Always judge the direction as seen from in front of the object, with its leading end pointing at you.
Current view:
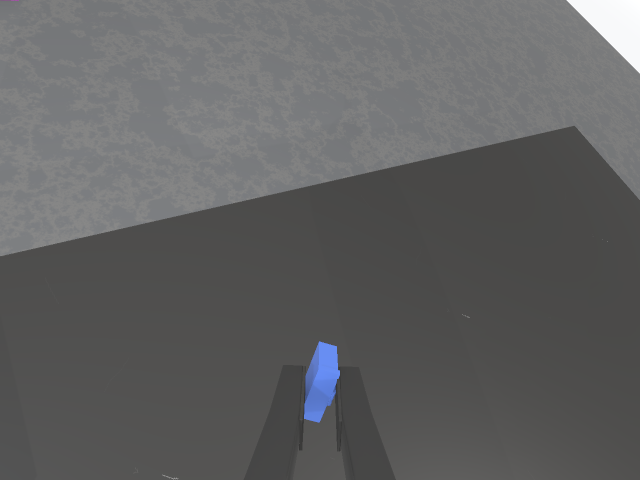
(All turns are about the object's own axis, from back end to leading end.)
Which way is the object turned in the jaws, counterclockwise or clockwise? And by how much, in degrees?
counterclockwise, 17 deg
